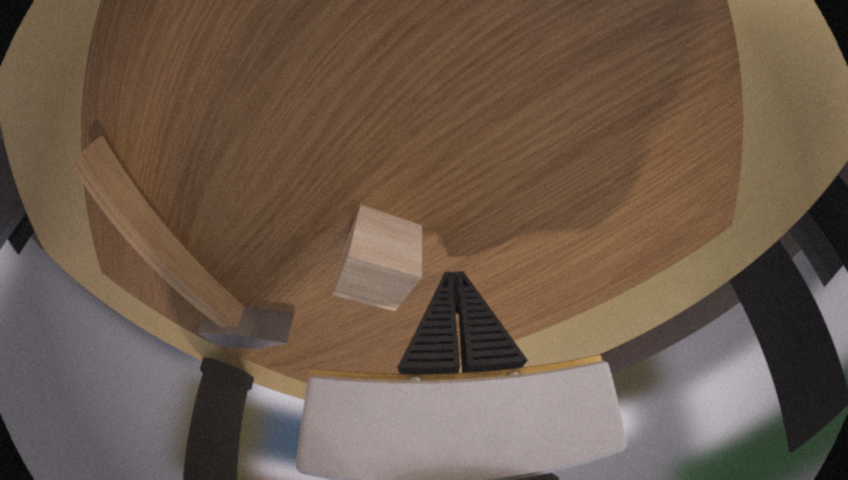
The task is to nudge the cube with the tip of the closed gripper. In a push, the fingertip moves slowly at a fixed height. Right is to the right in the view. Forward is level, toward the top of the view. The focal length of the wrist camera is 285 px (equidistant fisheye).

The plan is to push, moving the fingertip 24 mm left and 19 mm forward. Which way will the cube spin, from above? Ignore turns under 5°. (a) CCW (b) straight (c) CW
a

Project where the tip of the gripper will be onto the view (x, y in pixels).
(400, 249)

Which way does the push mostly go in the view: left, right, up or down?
left

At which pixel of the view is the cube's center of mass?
(377, 259)

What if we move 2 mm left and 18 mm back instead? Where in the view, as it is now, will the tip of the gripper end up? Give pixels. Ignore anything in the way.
(448, 296)
